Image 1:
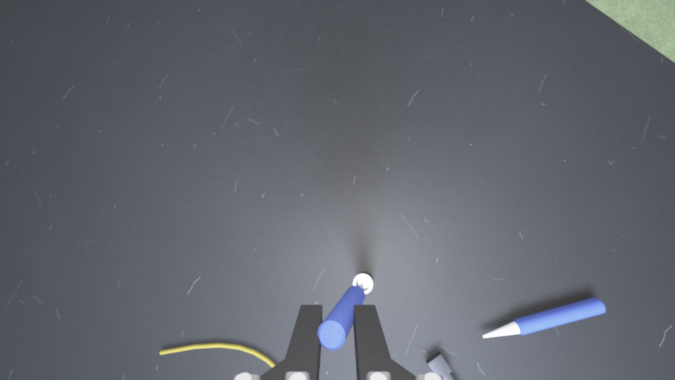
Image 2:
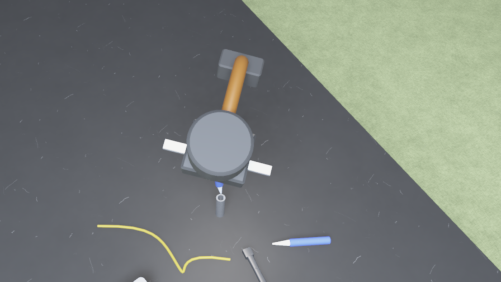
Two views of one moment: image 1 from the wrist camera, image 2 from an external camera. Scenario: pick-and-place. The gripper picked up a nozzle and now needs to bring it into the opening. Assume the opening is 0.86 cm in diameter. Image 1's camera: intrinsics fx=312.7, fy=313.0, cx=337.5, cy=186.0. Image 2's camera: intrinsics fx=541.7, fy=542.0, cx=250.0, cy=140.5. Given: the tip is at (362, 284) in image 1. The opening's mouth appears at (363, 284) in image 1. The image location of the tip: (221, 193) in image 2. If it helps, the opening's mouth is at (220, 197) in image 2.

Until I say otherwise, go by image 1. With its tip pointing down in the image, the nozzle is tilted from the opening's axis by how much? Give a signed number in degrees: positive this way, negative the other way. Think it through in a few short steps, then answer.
Tip at (362, 284)
50 mm back along its center line: (345, 312)
If it were straight, that would be at (356, 295)
The difference has a component of 17.9 px down in the image
At about 2.56 px/mm, that's 17.9 / 2.56 = 7.0 mm
Its tail end leans asin(7.0 / 50) = 8° that way, so its tip points up in the image
Answer: -8
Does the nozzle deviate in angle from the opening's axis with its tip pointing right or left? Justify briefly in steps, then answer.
Tip at (362, 284)
50 mm back along its center line: (345, 312)
If it were straight, that would be at (356, 295)
The difference has a component of 11.3 px left
At about 2.41 px/mm, that's 11.3 / 2.41 = 4.7 mm
Its tail end leans asin(4.7 / 50) = 5° that way, so its tip points right
Answer: right
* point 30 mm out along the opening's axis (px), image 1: (360, 288)
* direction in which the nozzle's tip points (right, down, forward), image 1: [0.21, 0.08, 0.97]
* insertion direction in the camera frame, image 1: [0.12, 0.22, 0.97]
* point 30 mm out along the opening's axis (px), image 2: (221, 183)
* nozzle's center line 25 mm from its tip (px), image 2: (219, 183)
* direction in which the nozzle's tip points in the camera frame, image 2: [0.04, 0.56, 0.82]
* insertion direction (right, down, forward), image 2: [-0.07, 0.66, 0.75]
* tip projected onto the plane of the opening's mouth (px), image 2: (220, 197)
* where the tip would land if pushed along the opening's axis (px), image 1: (362, 283)
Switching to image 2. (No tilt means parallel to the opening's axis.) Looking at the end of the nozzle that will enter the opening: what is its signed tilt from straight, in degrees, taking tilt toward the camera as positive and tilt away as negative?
-7°
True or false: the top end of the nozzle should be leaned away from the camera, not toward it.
True
